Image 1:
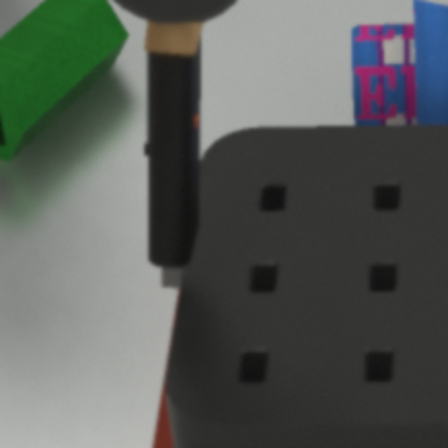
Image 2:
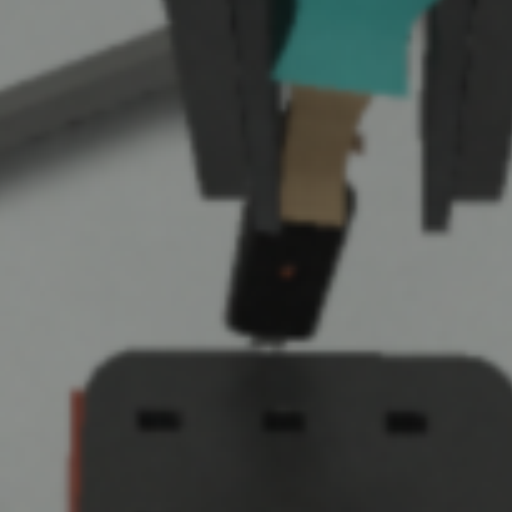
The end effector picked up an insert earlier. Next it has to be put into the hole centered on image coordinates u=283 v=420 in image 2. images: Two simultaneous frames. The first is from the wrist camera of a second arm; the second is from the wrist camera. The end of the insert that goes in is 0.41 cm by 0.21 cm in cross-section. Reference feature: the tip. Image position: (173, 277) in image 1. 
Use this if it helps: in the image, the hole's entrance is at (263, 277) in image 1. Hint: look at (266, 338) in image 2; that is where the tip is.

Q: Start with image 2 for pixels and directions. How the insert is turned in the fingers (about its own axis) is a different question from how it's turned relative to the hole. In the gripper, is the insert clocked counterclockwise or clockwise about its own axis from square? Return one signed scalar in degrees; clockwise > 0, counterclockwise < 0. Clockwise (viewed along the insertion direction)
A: 1
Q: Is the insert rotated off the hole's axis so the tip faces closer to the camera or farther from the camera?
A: Farther
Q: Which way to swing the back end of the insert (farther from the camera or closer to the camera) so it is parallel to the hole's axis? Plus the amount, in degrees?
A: 5° farther
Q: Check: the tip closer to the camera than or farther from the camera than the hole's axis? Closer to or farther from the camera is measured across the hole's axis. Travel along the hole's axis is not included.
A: Farther
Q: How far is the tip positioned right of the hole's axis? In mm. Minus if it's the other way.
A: -2.1
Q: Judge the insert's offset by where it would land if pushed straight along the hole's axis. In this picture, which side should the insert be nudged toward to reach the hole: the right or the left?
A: It should be nudged toward the right.
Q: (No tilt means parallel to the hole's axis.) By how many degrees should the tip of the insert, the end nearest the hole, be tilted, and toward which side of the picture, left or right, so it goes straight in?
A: 6° to the right
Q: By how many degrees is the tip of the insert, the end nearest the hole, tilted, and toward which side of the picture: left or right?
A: 6° to the left
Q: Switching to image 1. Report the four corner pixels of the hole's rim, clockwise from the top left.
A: (252, 263), (277, 263), (274, 291), (249, 291)
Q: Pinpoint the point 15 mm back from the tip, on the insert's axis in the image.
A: (174, 156)
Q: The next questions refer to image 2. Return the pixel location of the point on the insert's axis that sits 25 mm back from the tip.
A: (296, 218)
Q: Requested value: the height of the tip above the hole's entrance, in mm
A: 1.6
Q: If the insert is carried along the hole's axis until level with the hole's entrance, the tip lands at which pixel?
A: (266, 346)
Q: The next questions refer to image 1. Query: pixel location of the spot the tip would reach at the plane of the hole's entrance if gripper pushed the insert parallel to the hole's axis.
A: (175, 289)
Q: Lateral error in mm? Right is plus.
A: -9.5 mm
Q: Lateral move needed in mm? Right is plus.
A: 9.5 mm
